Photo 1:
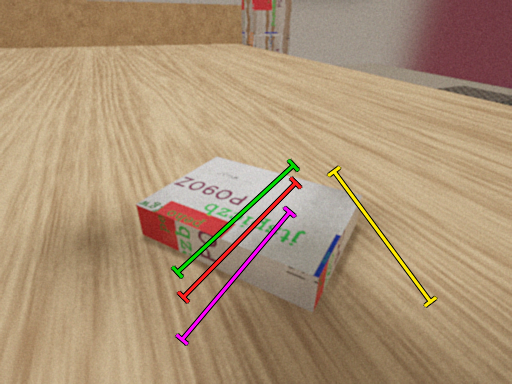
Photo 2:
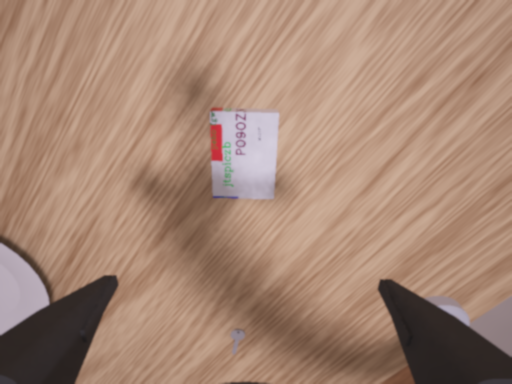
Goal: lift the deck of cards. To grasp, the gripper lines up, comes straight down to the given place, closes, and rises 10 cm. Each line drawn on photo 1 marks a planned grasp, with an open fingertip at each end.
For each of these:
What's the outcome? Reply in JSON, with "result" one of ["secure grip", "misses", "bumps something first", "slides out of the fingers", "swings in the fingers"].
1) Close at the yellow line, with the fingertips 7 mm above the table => {"result": "slides out of the fingers"}
